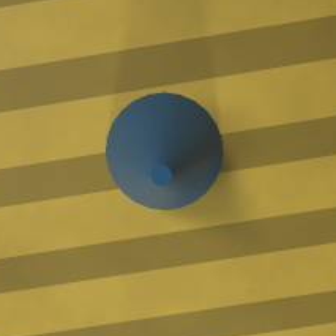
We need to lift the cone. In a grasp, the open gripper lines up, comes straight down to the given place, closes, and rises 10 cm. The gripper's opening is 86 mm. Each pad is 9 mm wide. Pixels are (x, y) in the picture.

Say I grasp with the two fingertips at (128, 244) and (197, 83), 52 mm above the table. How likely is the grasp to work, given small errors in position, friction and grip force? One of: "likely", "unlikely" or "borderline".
likely
